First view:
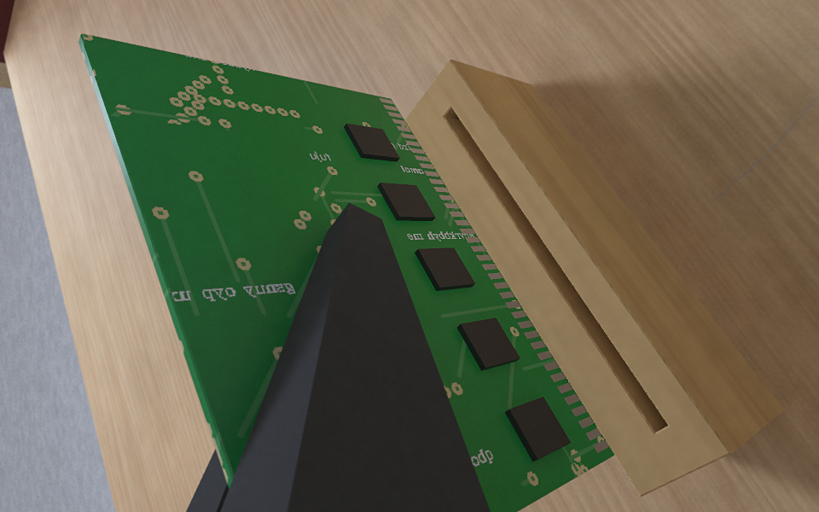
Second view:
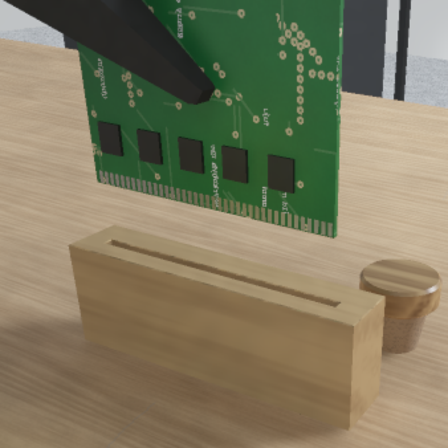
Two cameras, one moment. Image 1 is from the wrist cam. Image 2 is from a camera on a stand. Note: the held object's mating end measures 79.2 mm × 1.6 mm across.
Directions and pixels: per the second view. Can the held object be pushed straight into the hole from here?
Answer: Yes. It's lined up and straight, so guide it straight in.
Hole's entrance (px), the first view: (539, 249)
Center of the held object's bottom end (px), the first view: (484, 252)
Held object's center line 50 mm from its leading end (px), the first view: (231, 264)
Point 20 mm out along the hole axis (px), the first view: (479, 251)
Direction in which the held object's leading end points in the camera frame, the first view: [0.70, -0.03, 0.71]
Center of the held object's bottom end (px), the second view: (208, 207)
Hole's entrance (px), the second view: (214, 270)
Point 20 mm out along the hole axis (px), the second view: (210, 204)
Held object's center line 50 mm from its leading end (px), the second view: (195, 10)
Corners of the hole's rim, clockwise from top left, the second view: (106, 243), (113, 240), (338, 301), (333, 306)
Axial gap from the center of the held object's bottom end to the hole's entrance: 1.9 cm
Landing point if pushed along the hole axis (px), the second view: (213, 270)
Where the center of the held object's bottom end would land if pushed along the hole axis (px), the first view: (541, 250)
